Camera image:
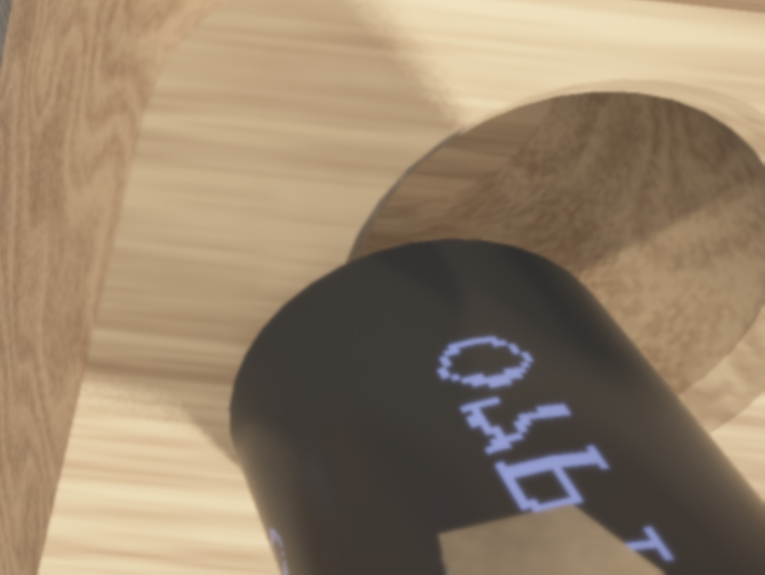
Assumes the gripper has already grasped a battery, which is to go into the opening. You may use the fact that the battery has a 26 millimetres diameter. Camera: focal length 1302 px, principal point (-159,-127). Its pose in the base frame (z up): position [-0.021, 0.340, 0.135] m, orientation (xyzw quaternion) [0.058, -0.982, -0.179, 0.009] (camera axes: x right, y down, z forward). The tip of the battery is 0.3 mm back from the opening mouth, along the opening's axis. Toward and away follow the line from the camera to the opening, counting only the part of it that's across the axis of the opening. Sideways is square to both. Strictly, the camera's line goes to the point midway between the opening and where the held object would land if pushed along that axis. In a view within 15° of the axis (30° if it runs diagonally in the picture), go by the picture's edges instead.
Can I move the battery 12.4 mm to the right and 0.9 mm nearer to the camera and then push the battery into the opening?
Yes. It's already straight, so go ahead.
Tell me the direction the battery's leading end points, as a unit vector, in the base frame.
[0.01, -0.01, -1.00]
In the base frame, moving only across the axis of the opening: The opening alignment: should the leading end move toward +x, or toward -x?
-x
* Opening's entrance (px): (582,294)
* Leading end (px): (420,394)
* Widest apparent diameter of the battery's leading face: 394 px
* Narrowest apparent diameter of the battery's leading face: 291 px
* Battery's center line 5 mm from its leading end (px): (453,451)
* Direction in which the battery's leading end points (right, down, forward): [-0.01, -0.36, 0.93]
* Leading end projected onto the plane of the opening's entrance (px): (418,391)
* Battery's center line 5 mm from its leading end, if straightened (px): (452,451)
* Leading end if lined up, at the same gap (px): (585,297)
